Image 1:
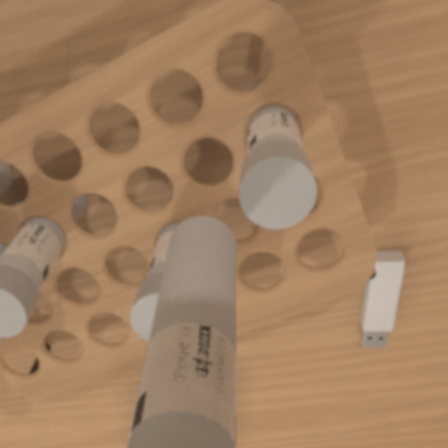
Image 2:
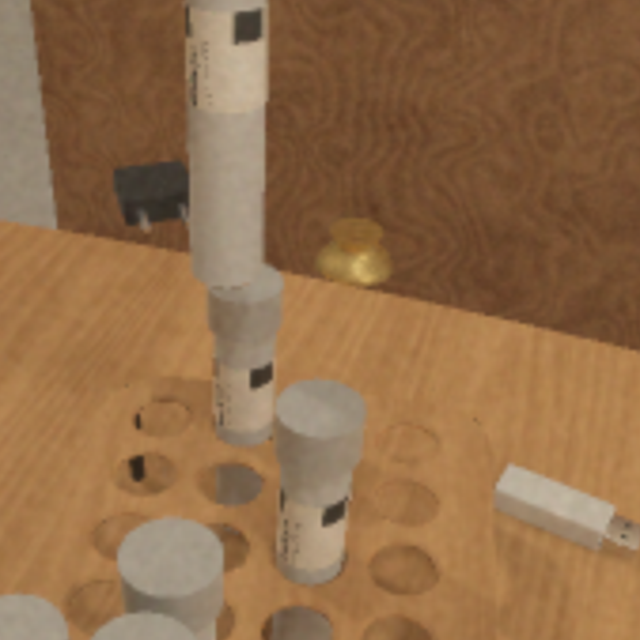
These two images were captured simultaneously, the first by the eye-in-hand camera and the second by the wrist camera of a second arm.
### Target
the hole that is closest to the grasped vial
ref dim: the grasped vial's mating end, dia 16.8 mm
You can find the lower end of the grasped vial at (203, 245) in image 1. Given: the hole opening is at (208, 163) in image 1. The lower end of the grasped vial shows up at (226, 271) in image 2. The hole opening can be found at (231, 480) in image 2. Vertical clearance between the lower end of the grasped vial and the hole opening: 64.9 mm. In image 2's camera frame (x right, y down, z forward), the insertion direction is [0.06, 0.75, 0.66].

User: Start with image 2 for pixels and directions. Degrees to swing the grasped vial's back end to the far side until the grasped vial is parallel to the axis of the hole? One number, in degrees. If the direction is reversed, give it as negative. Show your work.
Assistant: If it were straight, the grasped vial would be seen about 58° from end-on
It's seen about 59° from end-on
Its back end leans 59 - 58 = 1° to the far side, so its tip points to the near side
Final answer: -1

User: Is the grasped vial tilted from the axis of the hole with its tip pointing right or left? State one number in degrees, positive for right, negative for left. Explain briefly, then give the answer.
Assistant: Tip at (226, 271)
50 mm back along its center line: (226, 73)
If it were straight, that would be at (222, 74)
The difference has a component of 4.3 px right
At about 4.75 px/mm, that's 4.3 / 4.75 = 0.9 mm
Its back end leans asin(0.9 / 50) = 1° that way, so its tip points left
Final answer: -1

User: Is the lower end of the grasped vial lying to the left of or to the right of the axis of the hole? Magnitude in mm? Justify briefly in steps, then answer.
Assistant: Tip at (226, 271), hole at (231, 480)
Gap along the axis ≈ 64.9 mm
Pushed straight in, it lands at (228, 469)
Its miss has a component of 2.9 px left
Scale that way ≈ 3.63 px/mm
Offset = 2.9 / 3.63 = 0.8 mm
Final answer: Left, 0.8 mm

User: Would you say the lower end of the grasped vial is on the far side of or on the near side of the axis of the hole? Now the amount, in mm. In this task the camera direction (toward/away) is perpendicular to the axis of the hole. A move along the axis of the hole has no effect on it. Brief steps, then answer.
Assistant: Image 2: tip at (226, 271), hole at (231, 480)
Image 1: tip at (203, 245), hole at (208, 163)
Let g be the gap along the axis, d the offset away from image 2's camera, and s the offset to the right in image 2
s ≈ -0.8 mm
In image 2 it looks 49.4 mm out along the axis: 0.71 g + 0.7 d = 49.4
In image 1 it looks 19.6 mm out along the axis: 0.35 g - 0.67 d + 0.65 s = 19.6
Solving: g = 65.5 mm, d = 4.2 mm
Final answer: Far side, 4.2 mm
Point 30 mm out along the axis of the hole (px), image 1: (201, 199)
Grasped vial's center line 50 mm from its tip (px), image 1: (188, 379)
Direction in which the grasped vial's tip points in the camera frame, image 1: [0.05, -0.60, 0.80]
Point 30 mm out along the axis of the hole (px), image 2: (230, 396)
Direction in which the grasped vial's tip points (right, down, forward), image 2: [0.04, 0.76, 0.64]
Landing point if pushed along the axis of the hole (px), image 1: (217, 154)

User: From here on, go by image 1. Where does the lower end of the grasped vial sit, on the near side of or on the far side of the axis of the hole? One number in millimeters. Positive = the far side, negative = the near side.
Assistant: -3.6

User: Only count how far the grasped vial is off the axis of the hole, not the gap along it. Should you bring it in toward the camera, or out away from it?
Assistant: Out away from it
